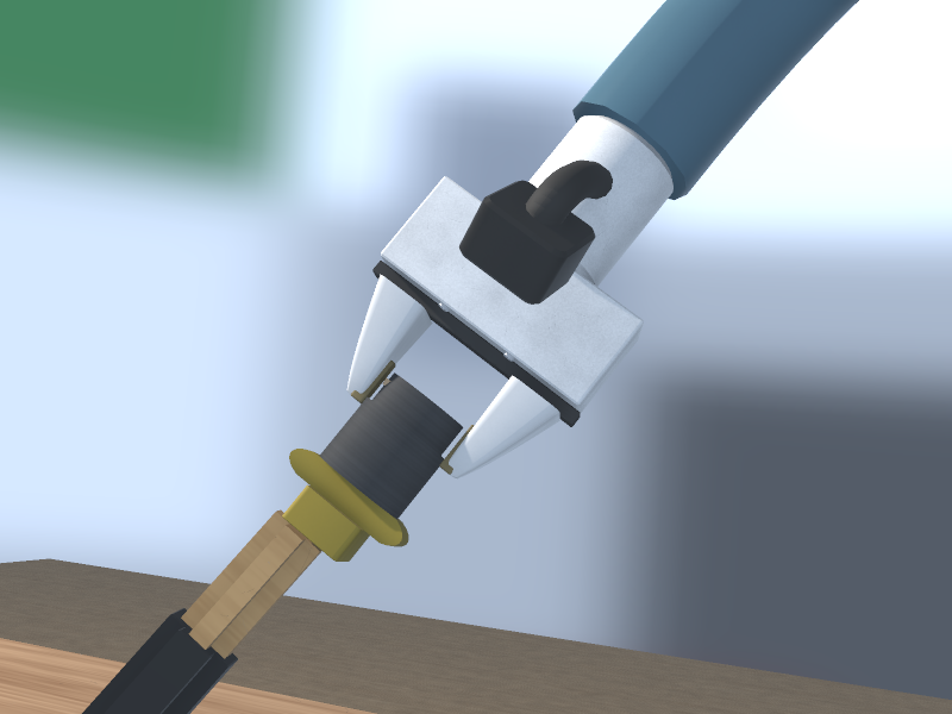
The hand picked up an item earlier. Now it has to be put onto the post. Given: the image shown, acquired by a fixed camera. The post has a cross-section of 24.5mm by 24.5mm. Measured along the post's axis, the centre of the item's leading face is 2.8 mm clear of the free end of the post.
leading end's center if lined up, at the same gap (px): [304, 525]
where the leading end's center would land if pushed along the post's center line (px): [311, 544]
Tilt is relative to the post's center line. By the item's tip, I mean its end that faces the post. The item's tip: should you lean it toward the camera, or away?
away
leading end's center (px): [316, 539]
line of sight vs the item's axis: 83°
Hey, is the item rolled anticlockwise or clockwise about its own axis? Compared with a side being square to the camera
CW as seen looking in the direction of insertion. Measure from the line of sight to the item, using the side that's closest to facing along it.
clockwise
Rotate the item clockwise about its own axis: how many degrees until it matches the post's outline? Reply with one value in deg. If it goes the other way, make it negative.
-7
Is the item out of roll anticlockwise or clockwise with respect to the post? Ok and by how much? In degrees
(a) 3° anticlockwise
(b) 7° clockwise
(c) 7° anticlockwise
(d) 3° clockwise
b
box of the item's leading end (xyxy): [280, 515, 349, 562]
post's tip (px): [300, 530]
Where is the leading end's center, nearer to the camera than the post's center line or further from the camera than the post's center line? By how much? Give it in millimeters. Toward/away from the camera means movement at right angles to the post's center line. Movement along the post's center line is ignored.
Hard to tell from this view: probably between 11.0 mm nearer and 0.0 mm. I'd look again from closer, or from another side.
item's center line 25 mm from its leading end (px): [355, 491]
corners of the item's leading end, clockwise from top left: [280, 515], [298, 519], [349, 562], [335, 561]
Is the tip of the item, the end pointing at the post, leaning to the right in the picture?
Yes
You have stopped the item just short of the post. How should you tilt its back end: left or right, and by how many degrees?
Right, 3°
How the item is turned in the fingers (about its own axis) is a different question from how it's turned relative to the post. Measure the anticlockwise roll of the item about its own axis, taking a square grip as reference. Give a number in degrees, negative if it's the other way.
0
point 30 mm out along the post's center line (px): [348, 475]
